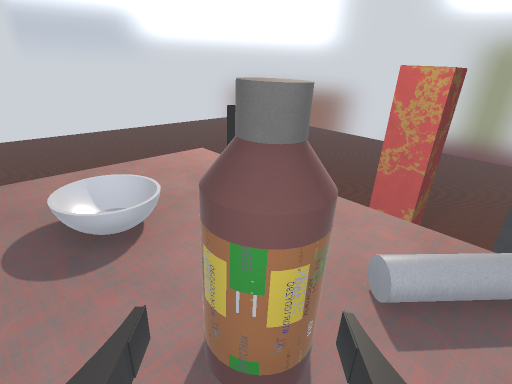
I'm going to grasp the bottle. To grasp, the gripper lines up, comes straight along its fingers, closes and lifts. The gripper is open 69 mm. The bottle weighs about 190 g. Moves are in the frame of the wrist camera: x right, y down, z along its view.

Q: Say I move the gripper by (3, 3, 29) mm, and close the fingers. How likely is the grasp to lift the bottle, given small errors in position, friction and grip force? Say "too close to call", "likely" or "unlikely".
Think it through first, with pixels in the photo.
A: Open fingertips: (179, 300) and (328, 304)
Their height above the table: 37 mm
Way in: clear.
The fingers overlap it by 19 mm from their tips.
Width at the pads: 52 mm
Once gripped, the pads press on it about 20° from head-on.
Weight: about 190 g
Center of mass: (263, 258)
The pads can hold that.
Answer: likely
